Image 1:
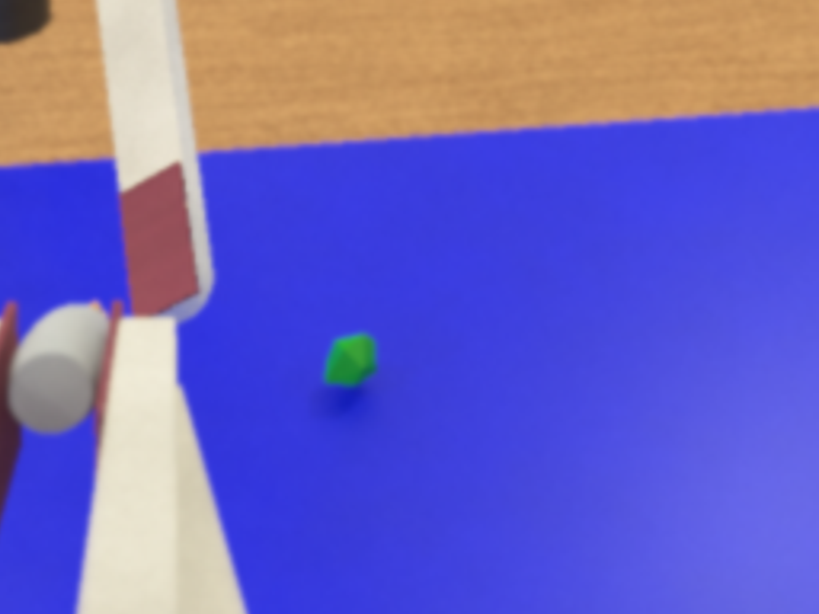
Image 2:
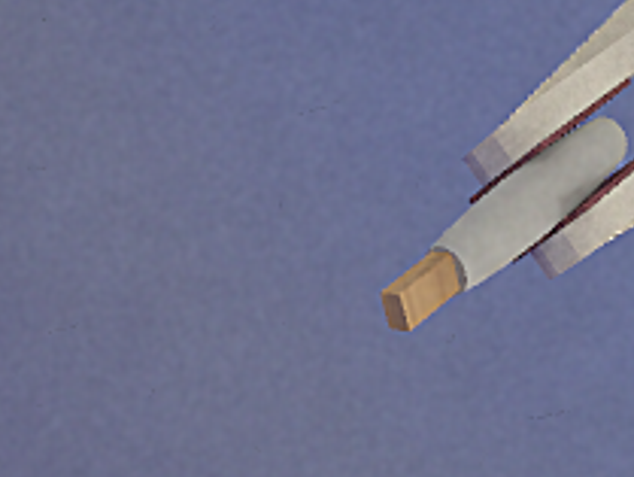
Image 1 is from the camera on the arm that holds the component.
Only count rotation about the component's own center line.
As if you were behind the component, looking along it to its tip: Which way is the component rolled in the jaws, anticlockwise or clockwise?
Anticlockwise
